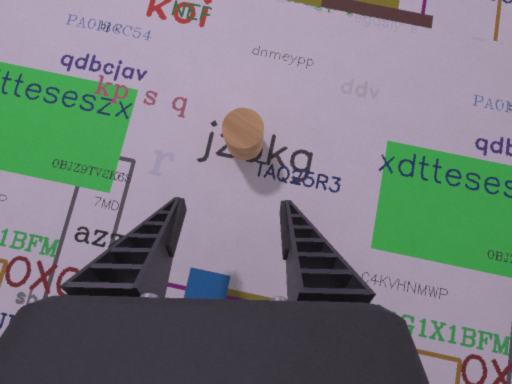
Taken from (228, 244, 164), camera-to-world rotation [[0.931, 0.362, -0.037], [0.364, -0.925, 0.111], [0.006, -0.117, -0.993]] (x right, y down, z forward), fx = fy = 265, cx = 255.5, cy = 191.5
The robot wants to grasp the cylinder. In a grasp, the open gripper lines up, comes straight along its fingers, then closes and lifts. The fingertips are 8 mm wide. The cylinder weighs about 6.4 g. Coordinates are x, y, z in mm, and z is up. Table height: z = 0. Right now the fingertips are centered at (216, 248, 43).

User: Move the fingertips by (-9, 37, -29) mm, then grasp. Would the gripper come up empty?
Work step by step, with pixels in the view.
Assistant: Open fingertips: (209, 142) and (283, 144)
Their height above the table: 13 mm
Way in: clear.
The fingers overlap it by 12 mm from their tips.
Width at the pads: 21 mm
Once gripped, the pads press on it about 15° from head-on.
Weight: about 6.4 g
Center of mass: (243, 135)
The pads can hold that.
Answer: No

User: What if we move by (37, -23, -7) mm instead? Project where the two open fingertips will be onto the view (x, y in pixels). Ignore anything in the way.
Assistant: (243, 279) and (335, 281)
